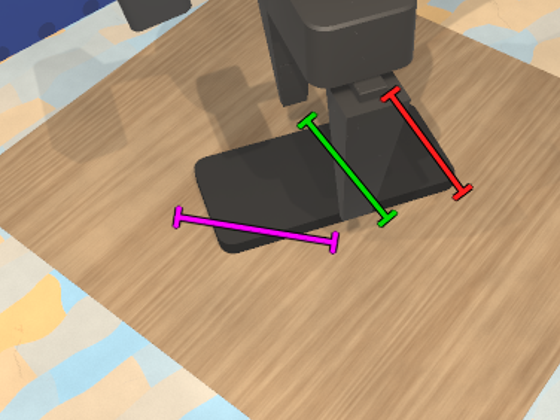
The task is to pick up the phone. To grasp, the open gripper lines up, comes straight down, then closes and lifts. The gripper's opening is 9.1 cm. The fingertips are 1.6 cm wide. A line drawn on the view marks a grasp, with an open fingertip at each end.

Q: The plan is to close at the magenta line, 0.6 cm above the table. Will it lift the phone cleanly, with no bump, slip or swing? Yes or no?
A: No
